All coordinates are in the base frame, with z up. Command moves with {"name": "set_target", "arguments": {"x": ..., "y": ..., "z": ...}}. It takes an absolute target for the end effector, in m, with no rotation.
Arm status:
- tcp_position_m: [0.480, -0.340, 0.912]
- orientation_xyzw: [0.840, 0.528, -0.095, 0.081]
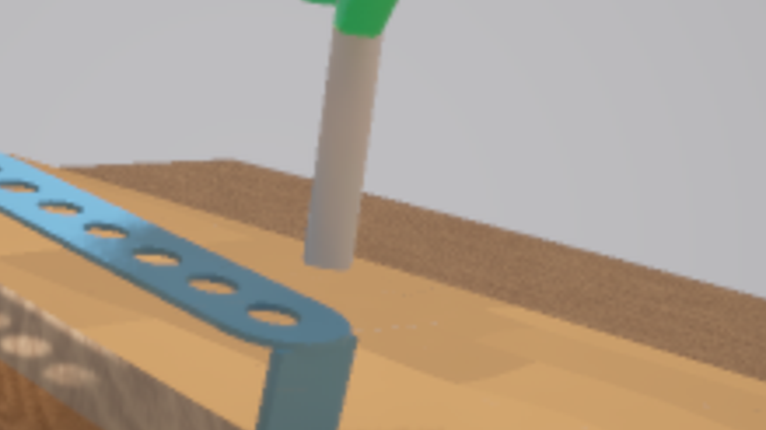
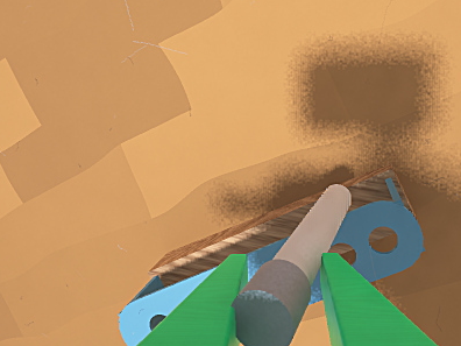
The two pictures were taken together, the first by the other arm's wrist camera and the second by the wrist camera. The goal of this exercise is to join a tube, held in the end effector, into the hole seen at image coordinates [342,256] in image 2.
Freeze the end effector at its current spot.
{"name": "set_target", "arguments": {"x": 0.480, "y": -0.340, "z": 0.912}}
